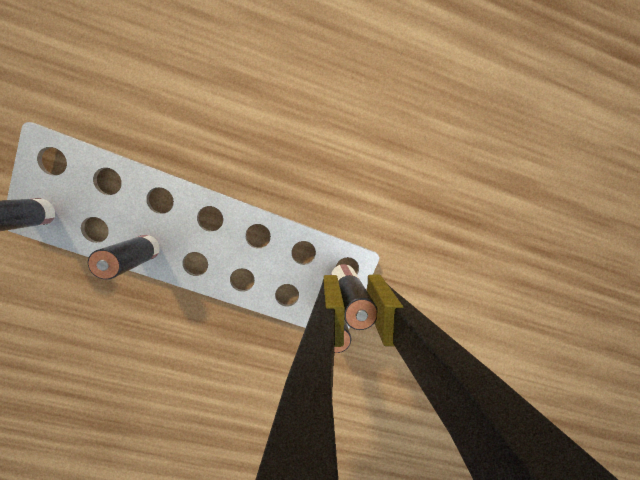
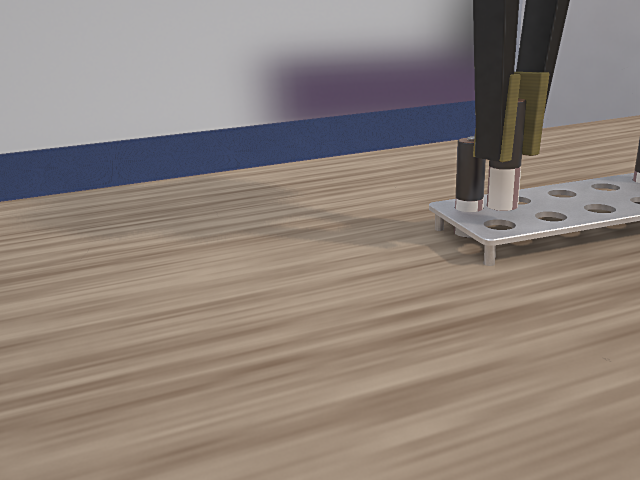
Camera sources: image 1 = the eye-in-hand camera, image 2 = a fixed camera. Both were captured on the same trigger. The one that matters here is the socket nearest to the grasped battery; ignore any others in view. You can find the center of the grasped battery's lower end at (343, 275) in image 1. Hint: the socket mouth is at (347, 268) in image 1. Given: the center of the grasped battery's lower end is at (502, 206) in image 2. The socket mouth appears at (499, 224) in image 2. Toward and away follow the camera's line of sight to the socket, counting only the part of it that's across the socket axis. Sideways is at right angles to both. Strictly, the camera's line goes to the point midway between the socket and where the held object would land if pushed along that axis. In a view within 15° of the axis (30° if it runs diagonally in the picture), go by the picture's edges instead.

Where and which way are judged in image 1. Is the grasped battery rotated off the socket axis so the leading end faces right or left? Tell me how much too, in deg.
0 deg
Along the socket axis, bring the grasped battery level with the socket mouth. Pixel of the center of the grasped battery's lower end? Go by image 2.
(501, 221)
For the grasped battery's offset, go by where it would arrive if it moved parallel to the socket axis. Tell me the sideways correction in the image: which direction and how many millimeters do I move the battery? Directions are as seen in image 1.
Right, 4.2 mm
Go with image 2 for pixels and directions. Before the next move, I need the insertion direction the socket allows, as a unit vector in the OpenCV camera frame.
[0.06, 0.93, 0.37]
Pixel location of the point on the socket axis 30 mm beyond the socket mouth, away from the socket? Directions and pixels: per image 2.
(503, 163)
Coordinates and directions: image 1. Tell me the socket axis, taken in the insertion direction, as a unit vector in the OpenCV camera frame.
[-0.07, -0.19, 0.98]
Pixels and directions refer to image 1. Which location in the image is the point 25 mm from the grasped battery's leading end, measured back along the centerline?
(350, 291)
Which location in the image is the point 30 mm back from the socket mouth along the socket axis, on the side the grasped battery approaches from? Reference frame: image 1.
(357, 286)
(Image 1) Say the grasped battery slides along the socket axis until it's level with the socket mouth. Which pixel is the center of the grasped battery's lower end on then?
(341, 271)
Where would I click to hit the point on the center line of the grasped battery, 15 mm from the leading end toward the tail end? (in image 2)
(504, 176)
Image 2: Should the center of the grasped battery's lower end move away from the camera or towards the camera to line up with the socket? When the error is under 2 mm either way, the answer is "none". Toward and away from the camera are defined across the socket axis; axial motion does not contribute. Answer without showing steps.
Towards
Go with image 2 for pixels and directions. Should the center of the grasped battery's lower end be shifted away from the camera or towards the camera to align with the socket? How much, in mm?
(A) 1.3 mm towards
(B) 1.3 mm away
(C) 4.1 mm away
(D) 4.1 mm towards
D
